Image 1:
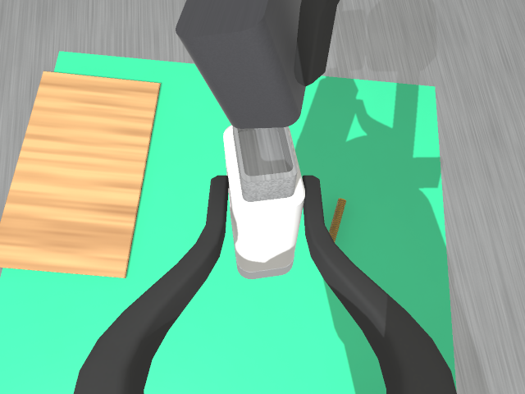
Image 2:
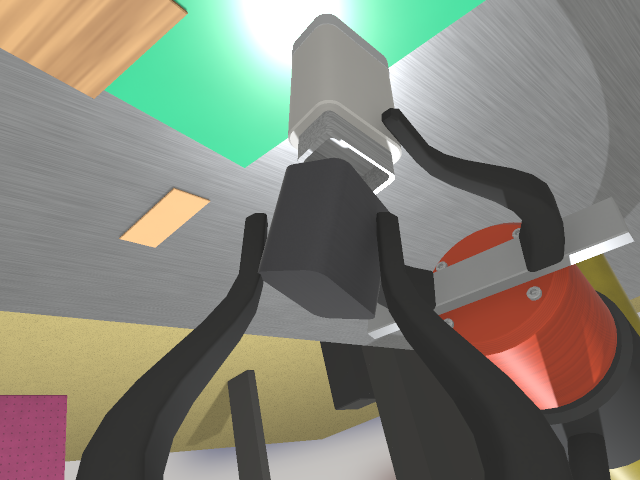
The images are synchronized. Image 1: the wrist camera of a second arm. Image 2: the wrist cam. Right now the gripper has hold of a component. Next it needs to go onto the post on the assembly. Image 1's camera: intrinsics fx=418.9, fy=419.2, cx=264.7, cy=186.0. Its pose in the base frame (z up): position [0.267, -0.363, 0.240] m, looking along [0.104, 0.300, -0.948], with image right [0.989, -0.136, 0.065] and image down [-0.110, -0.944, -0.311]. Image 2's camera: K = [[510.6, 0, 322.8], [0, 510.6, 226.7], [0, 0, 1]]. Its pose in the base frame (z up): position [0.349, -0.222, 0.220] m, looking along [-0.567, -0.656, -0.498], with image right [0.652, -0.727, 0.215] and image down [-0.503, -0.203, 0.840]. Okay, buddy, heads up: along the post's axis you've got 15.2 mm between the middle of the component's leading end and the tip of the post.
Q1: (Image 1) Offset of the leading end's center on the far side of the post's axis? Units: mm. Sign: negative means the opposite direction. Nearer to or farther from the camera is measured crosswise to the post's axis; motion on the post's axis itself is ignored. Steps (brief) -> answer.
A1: Image 1: leading end at (273, 80), post at (263, 139)
Image 2: leading end at (340, 193), post at (347, 170)
Let g be the gap along the axis, d the offset away from image 1's camera, and s the offset to the right in image 1
s ≈ 2.0 mm
In image 1 it looks 14.5 mm out along the axis: 0.64 g + 0.77 d - 0.01 s = 14.5
In image 2 it looks 5.7 mm out along the axis: 0.68 g - 0.6 d - 0.42 s = 5.7
Solving: g = 15.1 mm, d = 6.3 mm
Answer: 6.3
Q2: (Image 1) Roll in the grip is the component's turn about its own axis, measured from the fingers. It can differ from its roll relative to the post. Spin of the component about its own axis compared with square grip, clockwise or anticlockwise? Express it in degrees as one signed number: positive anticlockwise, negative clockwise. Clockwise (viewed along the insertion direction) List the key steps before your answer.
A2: Across its leading end, its midline runs from (240, 82) to (307, 77)
Square in the fingers, that would run from (248, 69) to (300, 92)
So it's rolled about 30° anticlockwise
Answer: 30
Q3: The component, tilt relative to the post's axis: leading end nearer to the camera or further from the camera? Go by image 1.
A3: Further
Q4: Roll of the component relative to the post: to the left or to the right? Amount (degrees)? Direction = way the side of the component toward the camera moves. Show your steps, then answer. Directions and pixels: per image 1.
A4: Across its leading end, its midline runs from (240, 82) to (307, 77)
Matched to the post, that would run from (239, 92) to (307, 68)
So it's rolled about 21° to the left
Answer: Left, 21°
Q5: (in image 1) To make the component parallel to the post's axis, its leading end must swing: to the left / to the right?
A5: Left
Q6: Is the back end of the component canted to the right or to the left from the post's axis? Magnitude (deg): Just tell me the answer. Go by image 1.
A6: Left, 18°
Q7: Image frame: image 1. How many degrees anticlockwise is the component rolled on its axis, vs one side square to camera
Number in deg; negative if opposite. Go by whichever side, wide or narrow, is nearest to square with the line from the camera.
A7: -27
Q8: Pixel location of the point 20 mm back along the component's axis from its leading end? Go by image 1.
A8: (245, 13)
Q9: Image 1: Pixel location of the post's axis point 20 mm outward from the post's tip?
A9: (264, 83)
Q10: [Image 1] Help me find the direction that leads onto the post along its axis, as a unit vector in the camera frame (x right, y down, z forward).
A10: [-0.02, 0.55, 0.83]
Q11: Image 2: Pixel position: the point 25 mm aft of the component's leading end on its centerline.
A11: (321, 285)
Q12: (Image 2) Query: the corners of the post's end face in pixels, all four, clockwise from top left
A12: (294, 162), (328, 130), (398, 177), (363, 204)
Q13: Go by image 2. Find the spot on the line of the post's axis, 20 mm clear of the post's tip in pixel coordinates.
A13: (350, 223)
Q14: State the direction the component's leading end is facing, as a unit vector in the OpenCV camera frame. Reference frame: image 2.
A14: [0.20, -0.88, 0.43]
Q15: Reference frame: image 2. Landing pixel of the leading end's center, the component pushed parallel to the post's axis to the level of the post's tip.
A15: (339, 153)
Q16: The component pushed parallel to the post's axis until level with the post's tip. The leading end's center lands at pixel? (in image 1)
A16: (271, 122)
